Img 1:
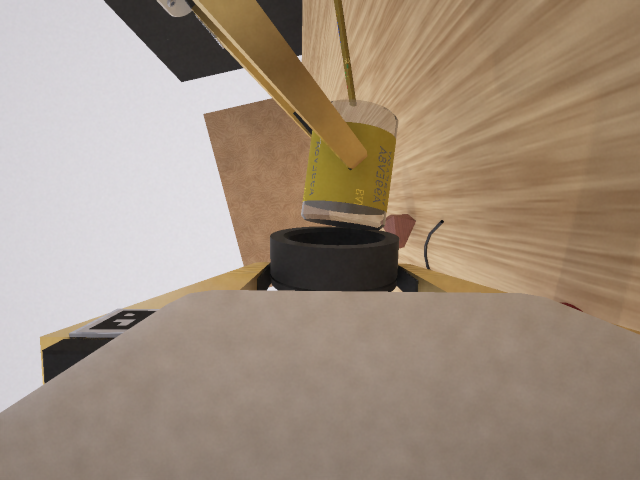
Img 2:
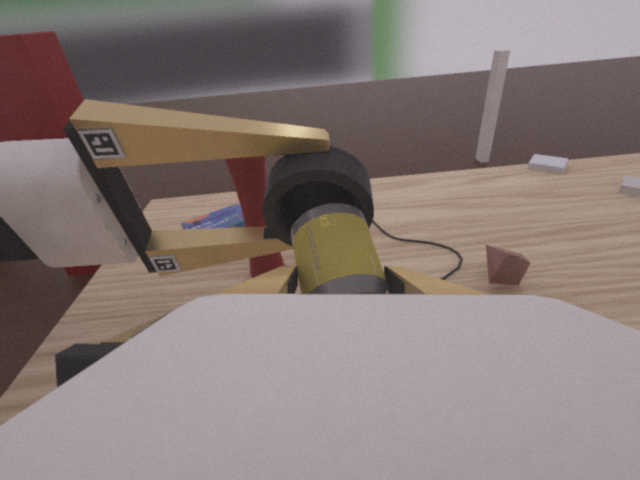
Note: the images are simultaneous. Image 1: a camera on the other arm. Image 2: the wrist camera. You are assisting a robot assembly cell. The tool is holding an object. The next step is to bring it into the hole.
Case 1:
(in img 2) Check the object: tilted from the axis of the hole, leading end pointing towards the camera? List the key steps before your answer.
Leading end at [327, 226]
30 mm back along its center line: [339, 270]
If it were straight, that would be at [327, 267]
The difference has a component of 4.3 px away from the camera
At about 1.19 px/mm, that's 4.3 / 1.19 = 3.6 mm
Its tail end leans asin(3.6 / 30) = 7° that way, so its leading end points towards the camera
Answer: yes

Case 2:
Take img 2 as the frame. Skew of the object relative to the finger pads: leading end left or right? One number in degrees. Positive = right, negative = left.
-11

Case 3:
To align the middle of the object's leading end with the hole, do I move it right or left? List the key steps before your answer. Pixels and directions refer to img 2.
Leading end at [327, 226], hole at [318, 215]
Gap along the axis ≈ 4.7 mm
Pushed straight in, it lands at [327, 220]
Its miss has a component of 9.2 px right
Scale that way ≈ 1.73 px/mm
Offset = 9.2 / 1.73 = 5.3 mm
Answer: left

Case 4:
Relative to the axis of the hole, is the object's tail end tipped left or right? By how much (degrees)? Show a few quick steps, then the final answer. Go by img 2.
Leading end at [327, 226]
30 mm back along its center line: [339, 270]
If it were straight, that would be at [327, 267]
The difference has a component of 11.6 px right
At about 1.93 px/mm, that's 11.6 / 1.93 = 6.0 mm
Its tail end leans asin(6.0 / 30) = 12° that way, so its leading end points left
Answer: 12 degrees right

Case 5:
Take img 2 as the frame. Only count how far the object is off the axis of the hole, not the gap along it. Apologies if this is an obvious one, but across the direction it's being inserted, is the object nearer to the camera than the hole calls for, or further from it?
further

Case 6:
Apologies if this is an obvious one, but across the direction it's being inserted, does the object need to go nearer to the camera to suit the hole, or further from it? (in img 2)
nearer

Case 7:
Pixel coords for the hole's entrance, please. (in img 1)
[334, 235]

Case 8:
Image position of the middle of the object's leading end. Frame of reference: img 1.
[342, 224]

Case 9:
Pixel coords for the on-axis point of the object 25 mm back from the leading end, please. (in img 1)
[348, 176]

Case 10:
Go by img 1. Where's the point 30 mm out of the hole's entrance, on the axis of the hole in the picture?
[335, 174]

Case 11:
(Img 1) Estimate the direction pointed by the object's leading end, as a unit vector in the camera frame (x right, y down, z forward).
[-0.13, 0.99, -0.02]

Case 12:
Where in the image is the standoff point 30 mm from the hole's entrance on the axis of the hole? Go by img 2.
[317, 255]

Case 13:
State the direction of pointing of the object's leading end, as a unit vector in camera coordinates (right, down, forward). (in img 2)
[-0.19, -0.80, 0.57]

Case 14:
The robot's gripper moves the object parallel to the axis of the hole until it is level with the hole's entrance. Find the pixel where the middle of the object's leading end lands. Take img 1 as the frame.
[341, 233]

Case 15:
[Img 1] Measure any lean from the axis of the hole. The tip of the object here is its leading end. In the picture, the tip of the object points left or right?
left

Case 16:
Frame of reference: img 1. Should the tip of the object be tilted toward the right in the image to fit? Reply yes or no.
yes
